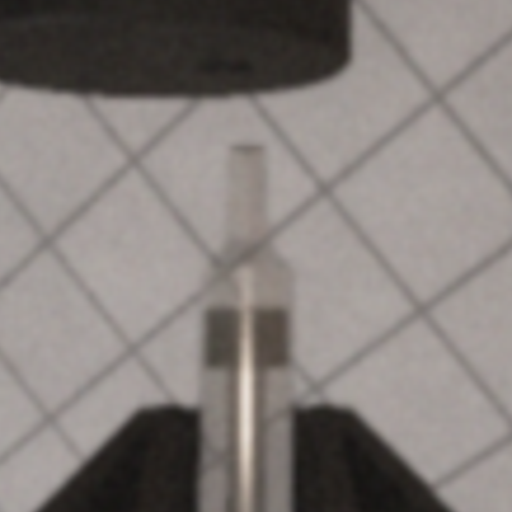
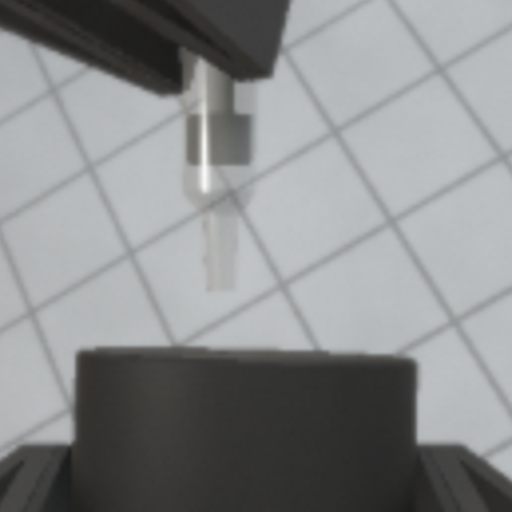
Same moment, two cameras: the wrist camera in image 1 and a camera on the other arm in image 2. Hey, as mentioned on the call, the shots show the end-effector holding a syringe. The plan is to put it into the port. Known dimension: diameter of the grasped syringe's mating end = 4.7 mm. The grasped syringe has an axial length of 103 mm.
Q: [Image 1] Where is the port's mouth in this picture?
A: (225, 67)

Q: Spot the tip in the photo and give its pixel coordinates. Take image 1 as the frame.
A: (247, 148)

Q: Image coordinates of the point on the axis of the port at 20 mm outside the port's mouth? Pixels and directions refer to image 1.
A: (224, 264)

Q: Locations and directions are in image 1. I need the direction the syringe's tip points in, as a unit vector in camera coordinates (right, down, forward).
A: [0.00, -0.99, 0.14]

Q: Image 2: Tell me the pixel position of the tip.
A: (221, 291)

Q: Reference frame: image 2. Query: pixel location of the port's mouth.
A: (208, 350)

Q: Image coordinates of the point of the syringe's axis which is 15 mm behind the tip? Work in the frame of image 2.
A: (219, 176)

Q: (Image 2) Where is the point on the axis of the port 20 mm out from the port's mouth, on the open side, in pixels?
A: (212, 193)

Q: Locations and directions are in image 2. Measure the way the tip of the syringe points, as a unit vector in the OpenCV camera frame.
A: [0.01, 1.00, 0.01]

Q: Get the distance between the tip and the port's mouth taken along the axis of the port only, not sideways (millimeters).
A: 7.7

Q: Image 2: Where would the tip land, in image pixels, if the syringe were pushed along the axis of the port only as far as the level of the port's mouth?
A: (219, 349)

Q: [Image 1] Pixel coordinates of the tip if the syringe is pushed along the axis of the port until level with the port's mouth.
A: (247, 75)

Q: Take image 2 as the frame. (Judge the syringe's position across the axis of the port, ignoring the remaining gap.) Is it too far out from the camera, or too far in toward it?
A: Too far out from the camera, 4.4 mm.

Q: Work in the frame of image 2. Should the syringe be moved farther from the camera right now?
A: No

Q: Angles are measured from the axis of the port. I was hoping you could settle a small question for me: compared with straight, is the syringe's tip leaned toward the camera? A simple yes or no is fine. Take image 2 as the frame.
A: No

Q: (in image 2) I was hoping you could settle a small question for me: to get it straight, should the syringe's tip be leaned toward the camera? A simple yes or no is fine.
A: Yes

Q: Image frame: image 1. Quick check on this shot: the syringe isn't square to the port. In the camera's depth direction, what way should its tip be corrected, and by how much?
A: Toward the camera, 3°

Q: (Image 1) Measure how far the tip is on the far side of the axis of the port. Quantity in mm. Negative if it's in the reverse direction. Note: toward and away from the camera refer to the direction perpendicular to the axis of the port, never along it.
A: +4.0

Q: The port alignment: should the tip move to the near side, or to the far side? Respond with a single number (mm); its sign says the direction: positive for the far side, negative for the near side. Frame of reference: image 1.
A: -4.0
